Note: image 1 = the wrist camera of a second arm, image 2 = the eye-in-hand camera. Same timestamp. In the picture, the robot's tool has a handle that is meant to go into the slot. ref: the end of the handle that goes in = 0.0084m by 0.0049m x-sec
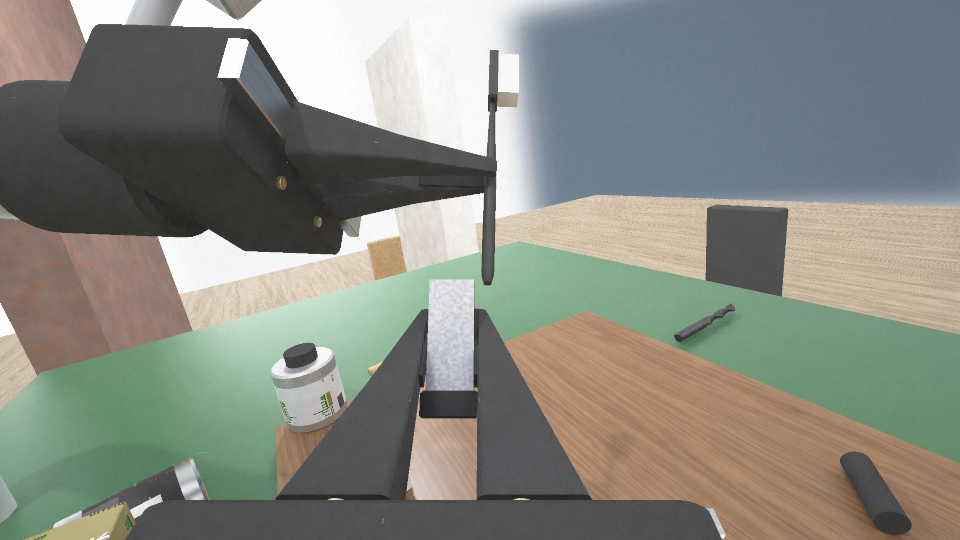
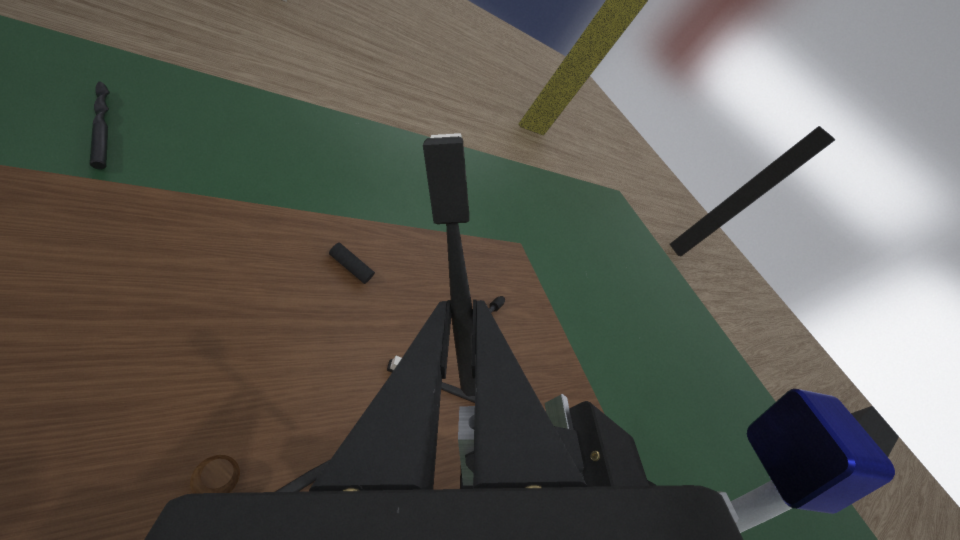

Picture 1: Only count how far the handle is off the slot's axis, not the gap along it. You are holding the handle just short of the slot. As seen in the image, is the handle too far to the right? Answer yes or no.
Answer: Yes

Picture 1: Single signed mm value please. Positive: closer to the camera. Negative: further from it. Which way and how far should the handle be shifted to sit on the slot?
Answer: 4.0

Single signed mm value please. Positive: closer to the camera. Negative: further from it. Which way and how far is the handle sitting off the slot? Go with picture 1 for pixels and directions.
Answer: -4.0

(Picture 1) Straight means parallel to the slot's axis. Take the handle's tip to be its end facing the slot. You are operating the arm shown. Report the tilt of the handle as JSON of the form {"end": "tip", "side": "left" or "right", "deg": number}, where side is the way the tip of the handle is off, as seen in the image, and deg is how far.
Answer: {"end": "tip", "side": "left", "deg": 2}

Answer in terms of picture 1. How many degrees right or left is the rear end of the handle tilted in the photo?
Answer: 2° right.

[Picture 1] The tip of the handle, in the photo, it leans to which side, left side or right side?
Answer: left

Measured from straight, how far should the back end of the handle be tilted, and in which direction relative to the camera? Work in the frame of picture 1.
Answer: 2°, toward the camera
